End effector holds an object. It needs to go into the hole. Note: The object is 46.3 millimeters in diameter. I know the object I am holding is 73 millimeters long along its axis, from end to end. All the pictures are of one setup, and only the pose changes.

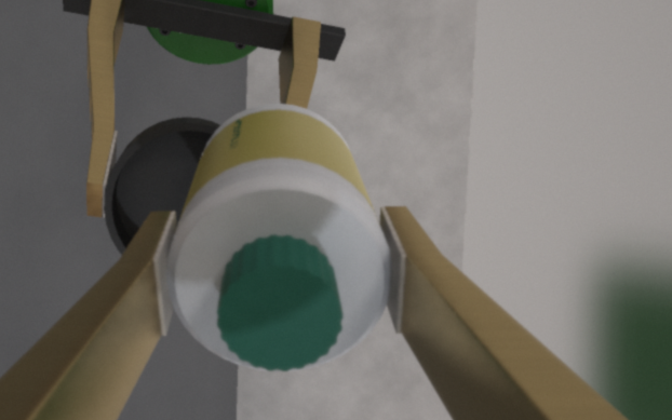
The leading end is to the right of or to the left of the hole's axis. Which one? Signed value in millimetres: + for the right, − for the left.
+26
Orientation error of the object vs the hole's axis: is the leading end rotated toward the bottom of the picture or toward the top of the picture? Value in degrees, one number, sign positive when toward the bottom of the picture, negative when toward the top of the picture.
-10.5
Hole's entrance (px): x=189, y=206
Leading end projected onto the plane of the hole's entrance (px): x=271, y=173

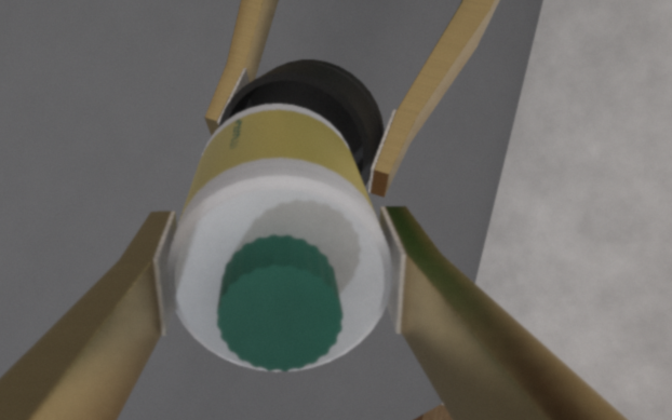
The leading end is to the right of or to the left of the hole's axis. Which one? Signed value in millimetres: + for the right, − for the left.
+1
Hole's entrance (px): x=290, y=153
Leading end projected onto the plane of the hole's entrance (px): x=294, y=158

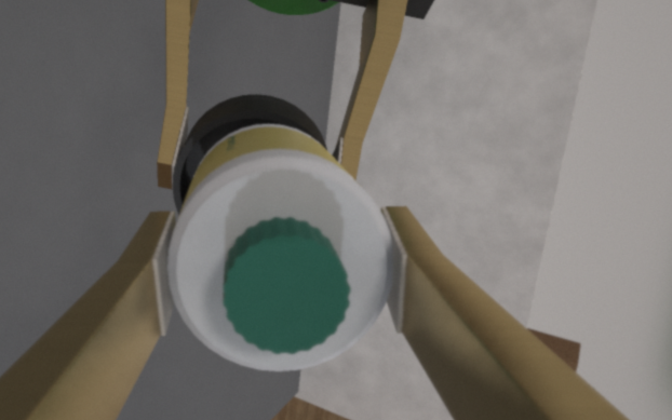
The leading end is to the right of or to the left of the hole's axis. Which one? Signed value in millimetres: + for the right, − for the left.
+4
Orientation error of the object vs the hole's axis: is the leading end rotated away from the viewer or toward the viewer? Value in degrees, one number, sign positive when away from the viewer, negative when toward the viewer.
+9.4
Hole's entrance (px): x=253, y=190
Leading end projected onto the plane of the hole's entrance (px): x=267, y=186

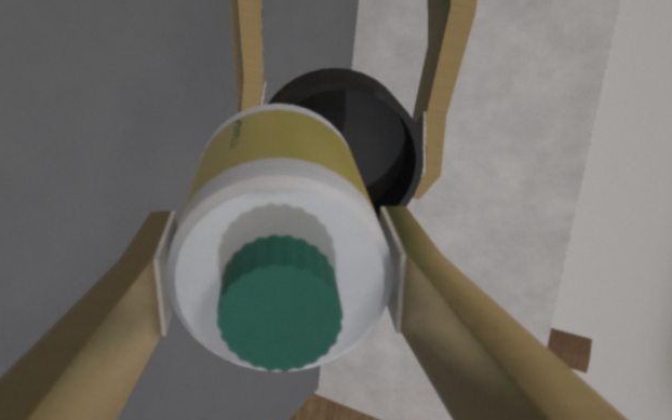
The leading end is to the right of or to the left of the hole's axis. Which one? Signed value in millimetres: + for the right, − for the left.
-19
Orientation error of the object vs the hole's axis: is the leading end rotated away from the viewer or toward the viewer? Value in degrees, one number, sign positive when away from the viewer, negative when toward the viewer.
0.0
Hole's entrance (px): x=338, y=165
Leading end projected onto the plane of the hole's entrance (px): x=276, y=169

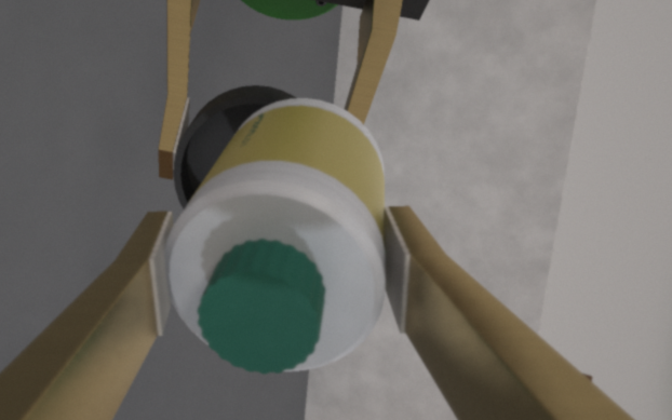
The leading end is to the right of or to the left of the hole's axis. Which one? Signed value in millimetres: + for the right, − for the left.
+15
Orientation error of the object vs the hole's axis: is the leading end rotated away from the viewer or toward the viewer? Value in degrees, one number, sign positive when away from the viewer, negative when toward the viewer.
-5.8
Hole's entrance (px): x=253, y=176
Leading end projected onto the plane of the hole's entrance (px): x=301, y=159

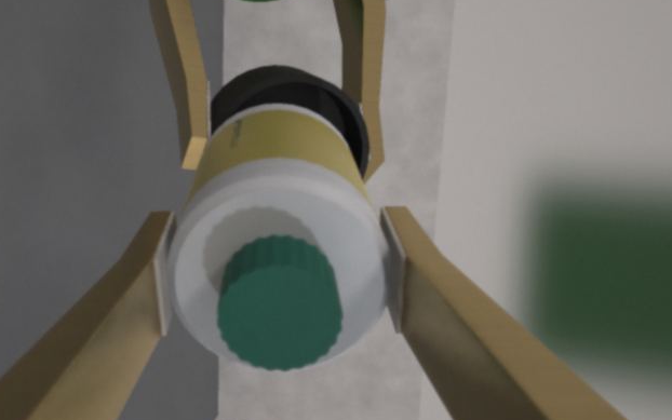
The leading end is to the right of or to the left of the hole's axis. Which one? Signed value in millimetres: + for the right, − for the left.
-7
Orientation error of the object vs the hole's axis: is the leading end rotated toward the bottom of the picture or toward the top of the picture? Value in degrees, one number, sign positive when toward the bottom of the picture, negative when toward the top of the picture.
-3.1
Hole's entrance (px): x=291, y=158
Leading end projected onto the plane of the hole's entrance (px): x=269, y=170

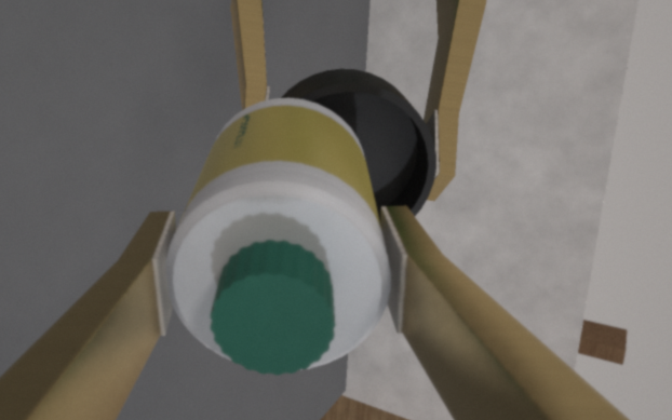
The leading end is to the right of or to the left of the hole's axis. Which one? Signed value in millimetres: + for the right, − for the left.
-18
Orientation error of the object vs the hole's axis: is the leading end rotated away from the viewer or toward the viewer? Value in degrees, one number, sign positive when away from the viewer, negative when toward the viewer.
-2.2
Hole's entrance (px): x=346, y=170
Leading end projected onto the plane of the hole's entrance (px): x=286, y=170

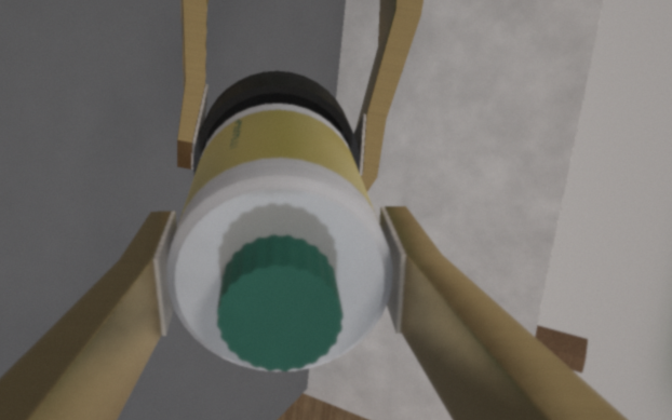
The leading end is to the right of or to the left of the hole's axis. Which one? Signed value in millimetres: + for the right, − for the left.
0
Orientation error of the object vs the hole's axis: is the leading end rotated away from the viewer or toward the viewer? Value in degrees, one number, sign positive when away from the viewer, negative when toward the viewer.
0.0
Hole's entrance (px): x=275, y=167
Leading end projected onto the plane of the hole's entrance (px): x=275, y=167
